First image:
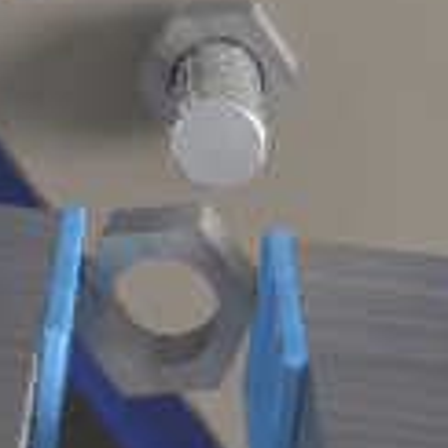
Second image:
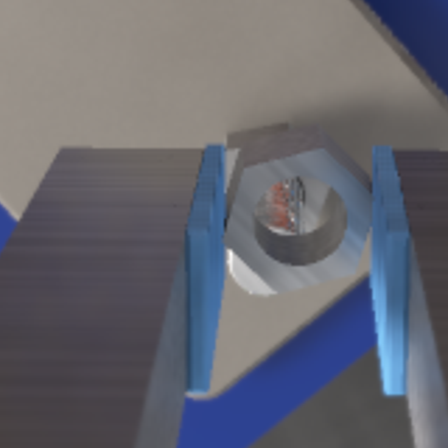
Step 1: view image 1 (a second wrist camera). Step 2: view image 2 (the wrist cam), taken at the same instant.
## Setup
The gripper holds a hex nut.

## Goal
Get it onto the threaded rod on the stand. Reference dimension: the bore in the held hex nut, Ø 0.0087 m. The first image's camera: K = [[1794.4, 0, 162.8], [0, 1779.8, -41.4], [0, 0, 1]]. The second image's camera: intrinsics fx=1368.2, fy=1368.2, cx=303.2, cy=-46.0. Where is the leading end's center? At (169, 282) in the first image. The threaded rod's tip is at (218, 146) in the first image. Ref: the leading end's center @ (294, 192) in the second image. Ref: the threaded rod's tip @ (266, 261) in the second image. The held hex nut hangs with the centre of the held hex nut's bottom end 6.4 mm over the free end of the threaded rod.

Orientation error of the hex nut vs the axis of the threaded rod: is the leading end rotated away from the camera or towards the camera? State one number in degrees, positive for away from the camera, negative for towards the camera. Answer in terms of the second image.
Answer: -2.4
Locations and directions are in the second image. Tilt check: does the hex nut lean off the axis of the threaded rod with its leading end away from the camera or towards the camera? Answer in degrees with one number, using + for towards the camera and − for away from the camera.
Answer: 2.4
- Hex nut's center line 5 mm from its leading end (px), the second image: (298, 213)
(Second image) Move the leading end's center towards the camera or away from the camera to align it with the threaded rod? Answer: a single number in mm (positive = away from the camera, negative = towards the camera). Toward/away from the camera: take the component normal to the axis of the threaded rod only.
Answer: 9.6
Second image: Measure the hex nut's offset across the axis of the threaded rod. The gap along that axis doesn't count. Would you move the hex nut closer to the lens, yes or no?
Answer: No
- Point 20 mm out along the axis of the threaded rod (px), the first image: (219, 234)
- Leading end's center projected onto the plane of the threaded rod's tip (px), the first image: (170, 252)
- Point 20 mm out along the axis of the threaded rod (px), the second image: (265, 352)
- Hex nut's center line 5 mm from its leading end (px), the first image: (163, 304)
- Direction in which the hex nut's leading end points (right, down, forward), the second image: [-0.09, -0.22, 0.97]
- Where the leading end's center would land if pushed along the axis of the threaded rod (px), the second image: (293, 170)
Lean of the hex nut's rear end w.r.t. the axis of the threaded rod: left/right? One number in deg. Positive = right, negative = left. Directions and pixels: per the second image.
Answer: 3.7
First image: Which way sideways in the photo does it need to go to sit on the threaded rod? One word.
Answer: right
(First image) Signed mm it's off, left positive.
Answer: 3.6 mm
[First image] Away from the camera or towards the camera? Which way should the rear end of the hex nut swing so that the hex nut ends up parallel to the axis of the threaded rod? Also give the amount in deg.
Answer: Away, 2.7 degrees
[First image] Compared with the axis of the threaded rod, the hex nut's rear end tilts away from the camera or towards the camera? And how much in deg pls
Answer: Towards, 2.7 degrees
